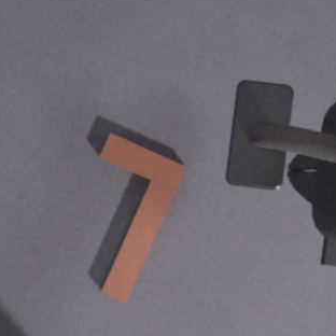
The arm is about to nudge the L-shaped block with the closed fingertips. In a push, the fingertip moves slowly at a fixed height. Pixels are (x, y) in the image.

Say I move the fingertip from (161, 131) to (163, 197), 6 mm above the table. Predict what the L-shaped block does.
It slides, and turns clockwise by about 15° (seen from above).
